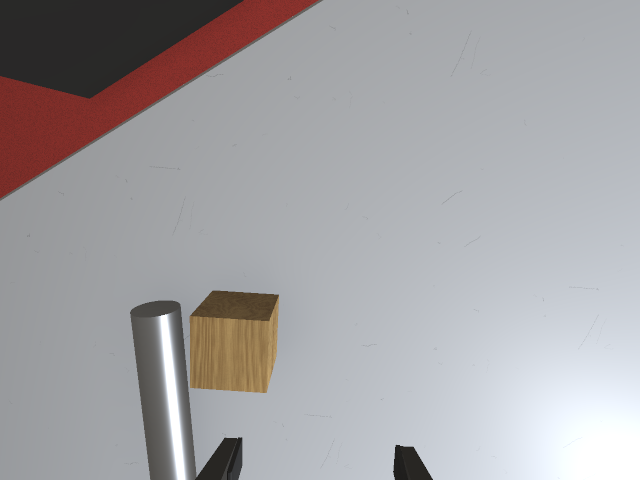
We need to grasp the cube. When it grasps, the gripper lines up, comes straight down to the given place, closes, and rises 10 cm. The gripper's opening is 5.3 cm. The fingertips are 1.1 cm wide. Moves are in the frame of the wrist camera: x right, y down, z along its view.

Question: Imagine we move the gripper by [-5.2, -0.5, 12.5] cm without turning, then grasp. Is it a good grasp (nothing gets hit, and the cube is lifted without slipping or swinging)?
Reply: Yes.

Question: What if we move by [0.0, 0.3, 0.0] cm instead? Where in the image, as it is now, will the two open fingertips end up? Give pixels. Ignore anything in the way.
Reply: [242, 458] and [394, 466]

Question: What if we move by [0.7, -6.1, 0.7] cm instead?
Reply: [264, 274] and [409, 280]

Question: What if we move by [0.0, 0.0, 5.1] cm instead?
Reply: [263, 394] and [374, 399]

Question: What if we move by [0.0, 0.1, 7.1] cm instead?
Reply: [268, 381] and [368, 385]

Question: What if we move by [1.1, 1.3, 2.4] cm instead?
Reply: [280, 450] and [409, 456]

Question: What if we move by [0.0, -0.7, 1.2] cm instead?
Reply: [248, 416] and [388, 423]
